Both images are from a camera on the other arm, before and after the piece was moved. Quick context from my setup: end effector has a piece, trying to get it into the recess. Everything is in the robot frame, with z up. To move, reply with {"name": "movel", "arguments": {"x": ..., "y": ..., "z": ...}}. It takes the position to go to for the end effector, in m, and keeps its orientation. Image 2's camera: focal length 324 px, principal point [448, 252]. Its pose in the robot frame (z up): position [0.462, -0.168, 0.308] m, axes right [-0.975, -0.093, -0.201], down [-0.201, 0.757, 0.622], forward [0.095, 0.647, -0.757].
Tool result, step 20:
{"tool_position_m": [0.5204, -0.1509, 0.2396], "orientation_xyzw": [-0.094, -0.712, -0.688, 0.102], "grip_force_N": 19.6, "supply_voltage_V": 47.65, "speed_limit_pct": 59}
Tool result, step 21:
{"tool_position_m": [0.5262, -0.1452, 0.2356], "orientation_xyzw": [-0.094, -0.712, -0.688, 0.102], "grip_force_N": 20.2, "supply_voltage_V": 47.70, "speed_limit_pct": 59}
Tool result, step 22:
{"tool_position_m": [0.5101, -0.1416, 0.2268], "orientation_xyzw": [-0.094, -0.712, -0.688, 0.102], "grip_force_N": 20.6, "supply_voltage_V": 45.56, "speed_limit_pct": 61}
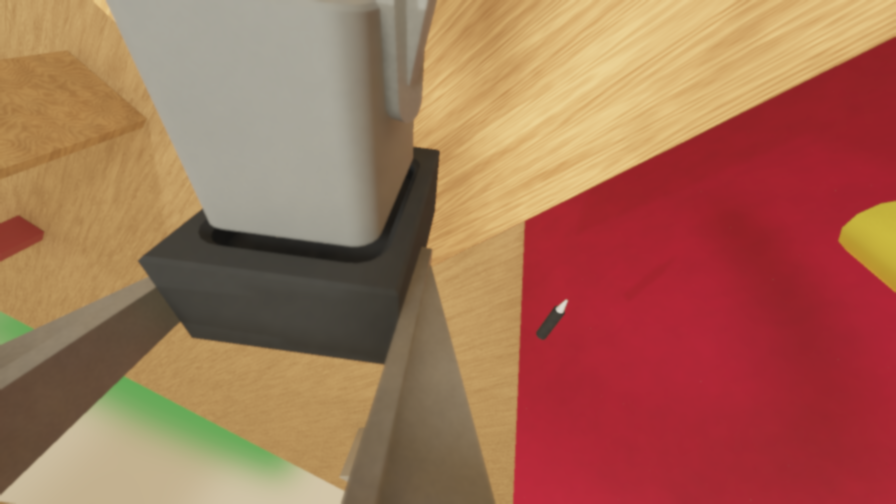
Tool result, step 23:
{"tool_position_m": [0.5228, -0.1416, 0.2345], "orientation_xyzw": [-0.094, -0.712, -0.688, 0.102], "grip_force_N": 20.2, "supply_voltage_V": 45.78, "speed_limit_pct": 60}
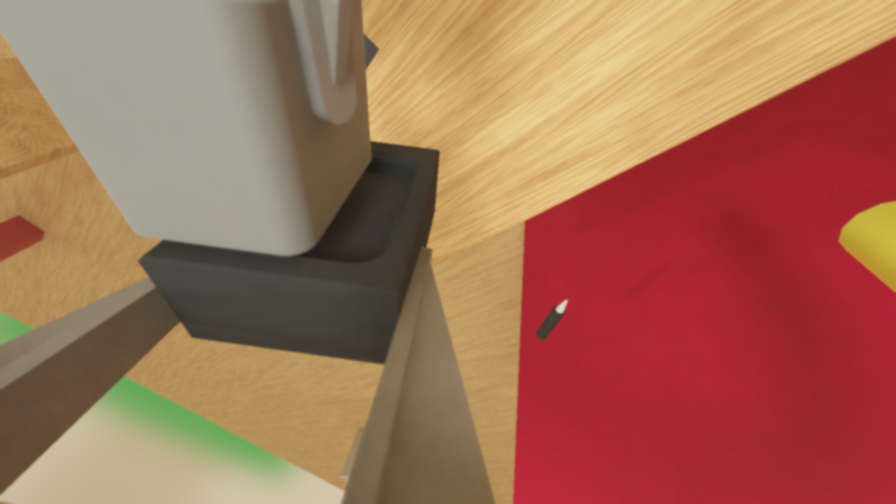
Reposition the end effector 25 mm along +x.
{"name": "movel", "arguments": {"x": 0.5478, "y": -0.1416, "z": 0.2345}}
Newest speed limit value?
60%
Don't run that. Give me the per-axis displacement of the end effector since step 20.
[0.0024, 0.0093, -0.0051]
